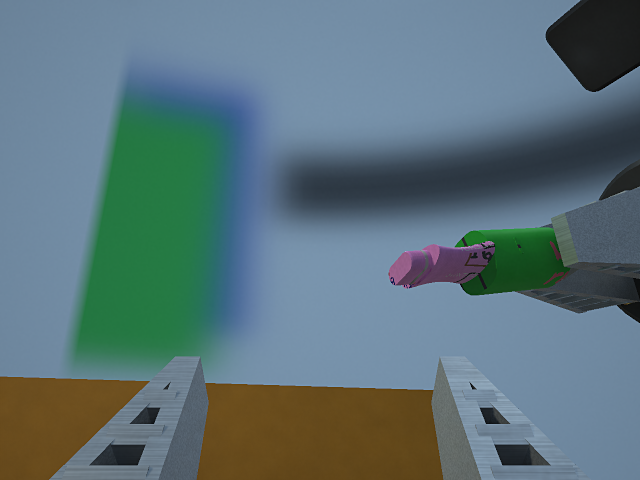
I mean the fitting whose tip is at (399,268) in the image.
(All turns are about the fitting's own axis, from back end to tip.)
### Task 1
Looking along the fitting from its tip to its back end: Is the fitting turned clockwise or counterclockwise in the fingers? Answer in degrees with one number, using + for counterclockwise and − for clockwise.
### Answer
15.8
